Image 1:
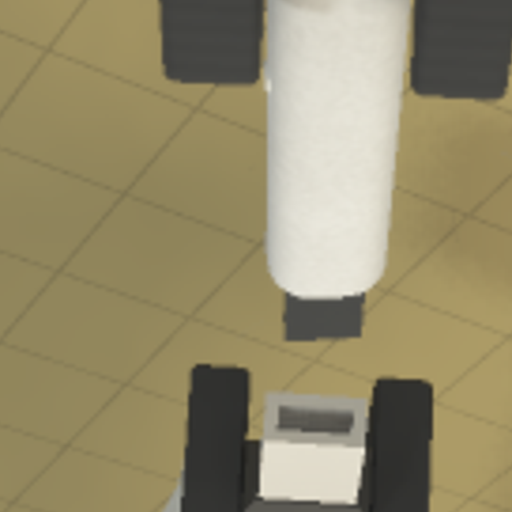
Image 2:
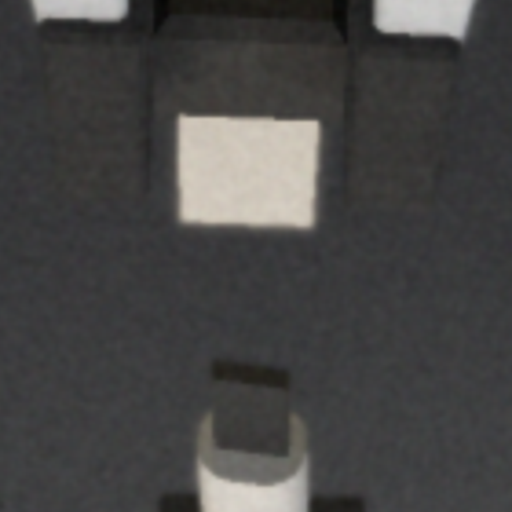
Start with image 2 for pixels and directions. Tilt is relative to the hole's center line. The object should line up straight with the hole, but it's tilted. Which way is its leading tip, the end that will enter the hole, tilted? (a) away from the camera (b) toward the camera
b
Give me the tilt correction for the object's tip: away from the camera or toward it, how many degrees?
Away from the camera, 2°
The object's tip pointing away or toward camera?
toward
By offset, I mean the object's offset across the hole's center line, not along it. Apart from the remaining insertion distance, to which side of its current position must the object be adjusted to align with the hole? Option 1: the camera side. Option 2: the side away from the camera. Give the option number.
2
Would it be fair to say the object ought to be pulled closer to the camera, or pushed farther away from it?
pushed
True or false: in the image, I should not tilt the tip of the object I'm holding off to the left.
True
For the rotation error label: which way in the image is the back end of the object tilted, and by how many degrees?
Right, 2°
